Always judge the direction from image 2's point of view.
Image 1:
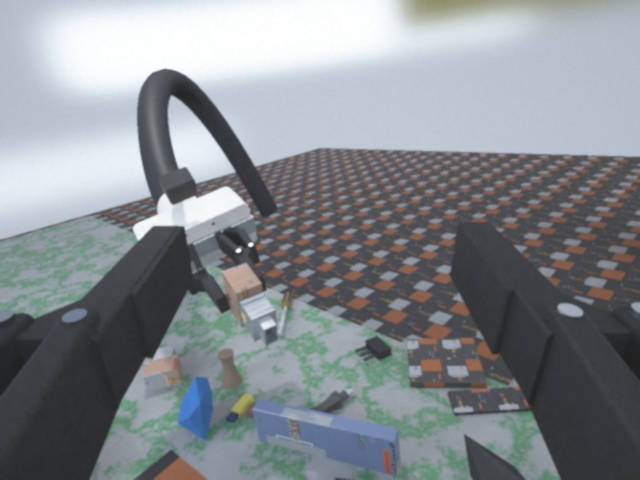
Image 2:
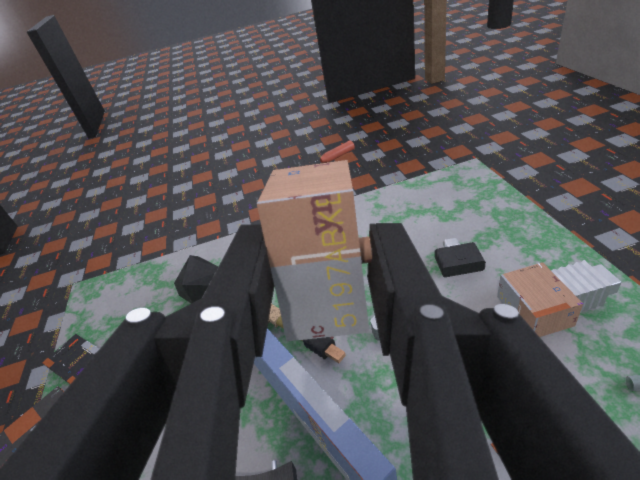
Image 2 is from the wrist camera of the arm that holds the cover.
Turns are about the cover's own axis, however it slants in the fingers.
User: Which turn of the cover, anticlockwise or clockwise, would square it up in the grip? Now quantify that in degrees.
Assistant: Clockwise, 8°

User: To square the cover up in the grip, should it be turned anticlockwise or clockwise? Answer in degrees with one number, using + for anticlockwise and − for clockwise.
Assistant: -8
